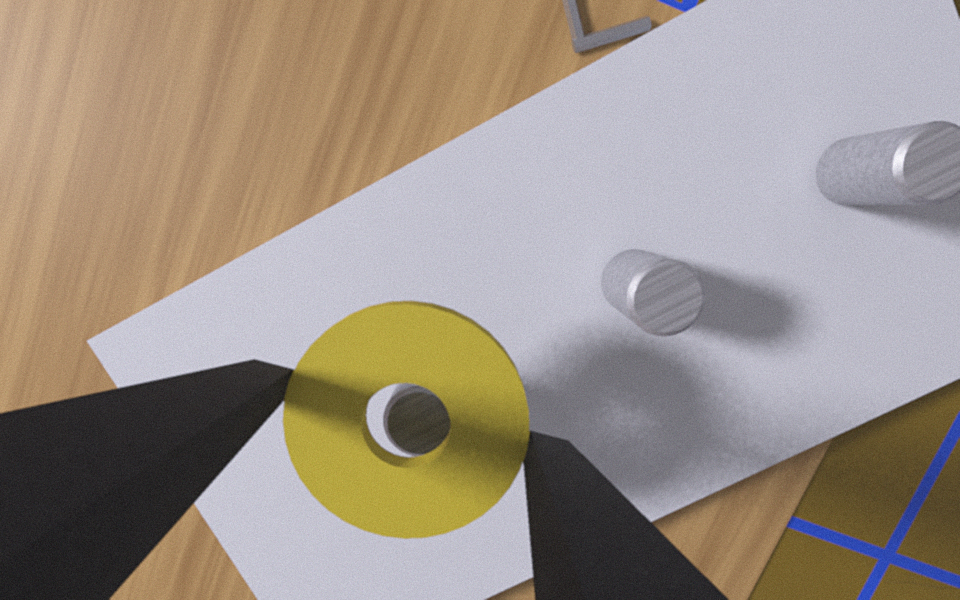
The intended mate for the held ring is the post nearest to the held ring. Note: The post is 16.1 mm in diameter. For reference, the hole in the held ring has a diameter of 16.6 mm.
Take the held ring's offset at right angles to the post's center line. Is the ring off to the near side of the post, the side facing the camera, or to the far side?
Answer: near

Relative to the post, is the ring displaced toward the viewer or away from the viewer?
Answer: Toward the viewer

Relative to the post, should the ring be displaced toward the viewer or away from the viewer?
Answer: Away from the viewer

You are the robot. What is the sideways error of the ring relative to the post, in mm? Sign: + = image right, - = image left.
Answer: -2.4 mm

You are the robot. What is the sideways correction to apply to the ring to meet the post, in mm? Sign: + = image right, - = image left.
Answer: +2.4 mm

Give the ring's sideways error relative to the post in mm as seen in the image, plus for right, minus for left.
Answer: -2.4 mm
